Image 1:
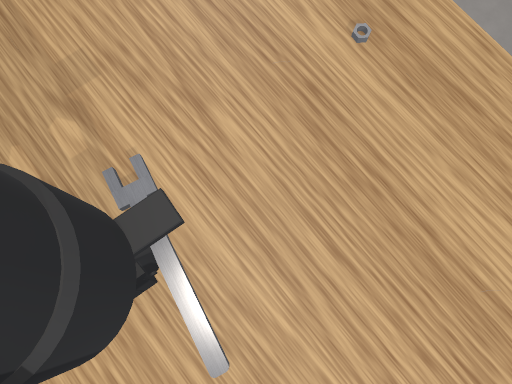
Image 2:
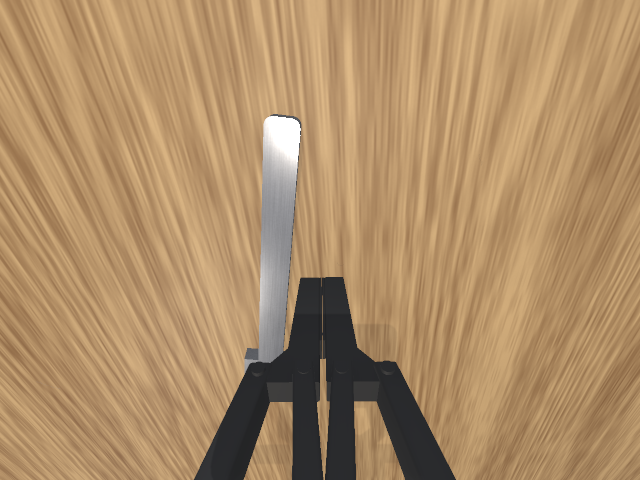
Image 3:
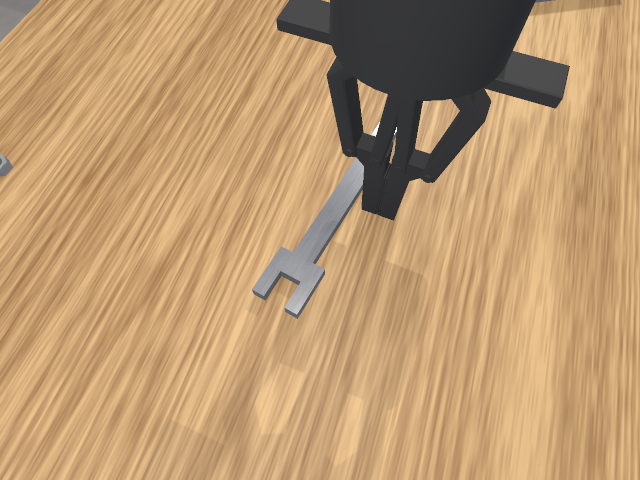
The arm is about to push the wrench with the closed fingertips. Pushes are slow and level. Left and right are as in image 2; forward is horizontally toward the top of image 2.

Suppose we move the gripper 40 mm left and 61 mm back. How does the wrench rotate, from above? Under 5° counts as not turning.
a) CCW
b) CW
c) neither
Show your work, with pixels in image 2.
The push goes from [321, 285] to [254, 366].
In image 2, it goes mostly down.
The center of mass is at [274, 299].
The push's line passes right of the center of mass.
Pushing down, right of the center of mass, turns it clockwise.
Answer: b

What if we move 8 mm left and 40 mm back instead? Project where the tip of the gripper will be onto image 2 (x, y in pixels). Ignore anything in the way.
[307, 341]

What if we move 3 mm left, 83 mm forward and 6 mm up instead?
[314, 104]
